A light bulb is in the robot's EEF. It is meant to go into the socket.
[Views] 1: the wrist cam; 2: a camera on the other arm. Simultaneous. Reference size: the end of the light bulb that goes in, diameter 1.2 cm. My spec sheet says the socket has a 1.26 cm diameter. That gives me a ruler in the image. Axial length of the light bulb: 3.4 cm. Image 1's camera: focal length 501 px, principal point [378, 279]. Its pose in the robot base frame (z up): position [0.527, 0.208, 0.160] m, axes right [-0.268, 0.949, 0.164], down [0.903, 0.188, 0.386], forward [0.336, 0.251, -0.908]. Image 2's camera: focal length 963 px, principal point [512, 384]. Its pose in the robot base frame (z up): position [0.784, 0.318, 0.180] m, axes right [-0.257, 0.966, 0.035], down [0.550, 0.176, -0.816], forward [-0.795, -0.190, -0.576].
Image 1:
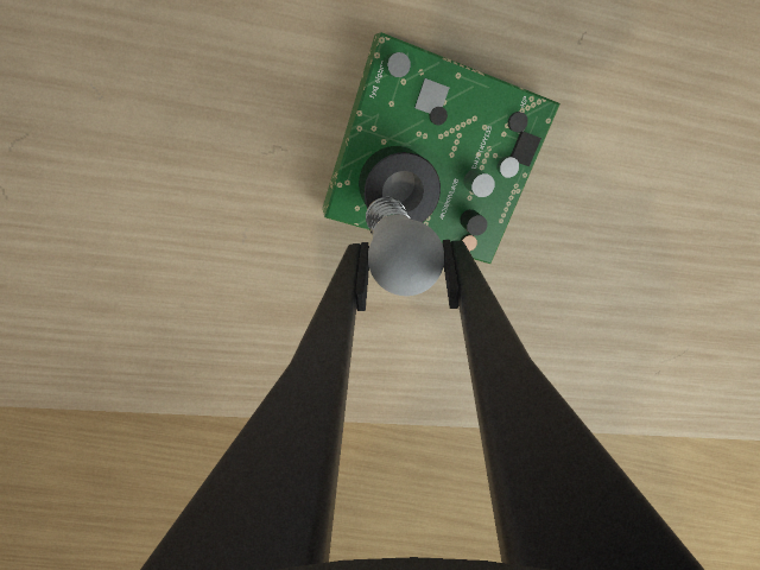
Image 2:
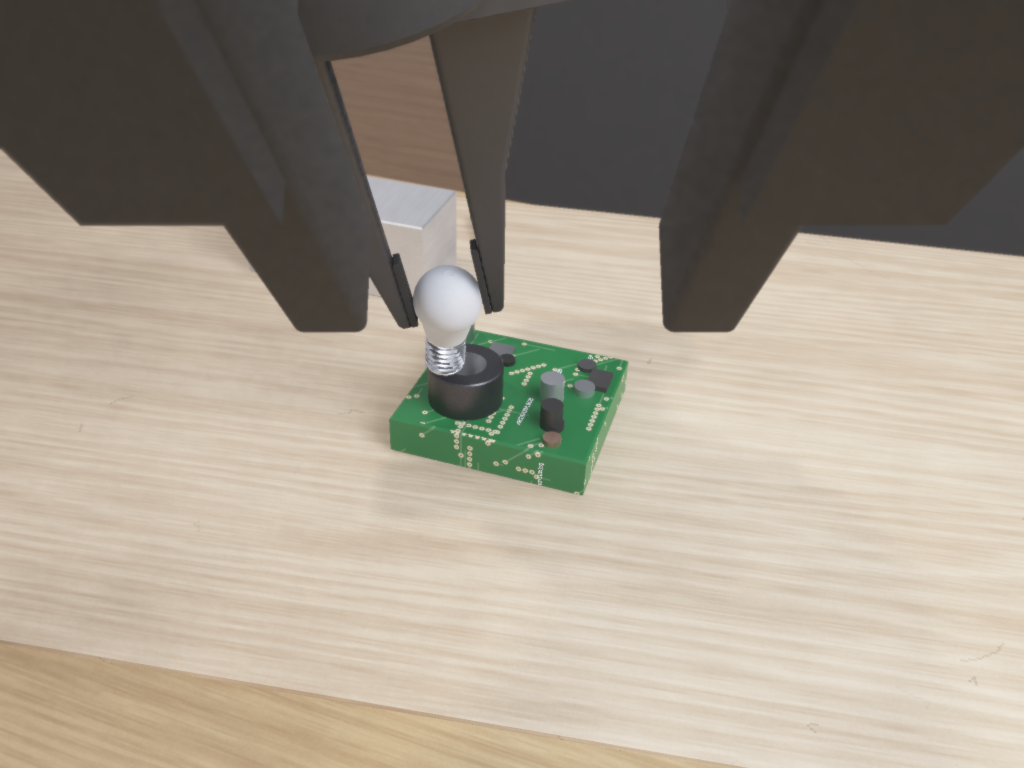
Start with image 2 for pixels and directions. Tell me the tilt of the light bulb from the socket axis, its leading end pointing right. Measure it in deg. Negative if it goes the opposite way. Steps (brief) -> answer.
Leading end at [444, 362]
30 mm back along its center line: [448, 285]
If it were straight, that would be at [444, 272]
The difference has a component of 4.5 px right
At about 3.62 px/mm, that's 4.5 / 3.62 = 1.2 mm
Its rear end leans asin(1.2 / 30) = 2° that way, so its leading end points left
So: -2

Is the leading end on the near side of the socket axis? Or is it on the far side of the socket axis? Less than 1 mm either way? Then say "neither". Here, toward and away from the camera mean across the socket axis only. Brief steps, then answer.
Image 2: leading end at [444, 362], socket at [465, 363]
Image 1: leading end at [384, 214], socket at [403, 192]
Let g be the gap along the axis, d the offset away from image 2's camera, and s the offset to the right in image 2
s ≈ -6.3 mm
In image 2 it looks 0.3 mm out along the axis: 0.83 g + 0.56 d + 0.01 s = 0.3
In image 1 it looks 1.1 mm out along the axis: 0.31 g - 0.72 d + 0.62 s = 1.1
Solving: g = 4.0 mm, d = -5.2 mm
So: near side

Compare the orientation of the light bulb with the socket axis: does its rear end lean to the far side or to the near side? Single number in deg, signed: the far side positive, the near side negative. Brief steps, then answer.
If it were straight, the light bulb would be seen about 56° from end-on
It's seen about 45° from end-on
Its rear end leans 56 - 45 = 11° to the near side, so its leading end points to the far side
So: -11
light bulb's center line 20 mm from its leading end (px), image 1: [401, 248]
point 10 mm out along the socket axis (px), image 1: [410, 200]
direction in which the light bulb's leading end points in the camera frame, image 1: [-0.21, -0.55, 0.81]
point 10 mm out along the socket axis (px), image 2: [466, 335]
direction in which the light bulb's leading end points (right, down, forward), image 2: [-0.08, 0.69, 0.72]
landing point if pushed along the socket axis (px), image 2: [444, 373]
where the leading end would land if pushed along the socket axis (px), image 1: [382, 210]
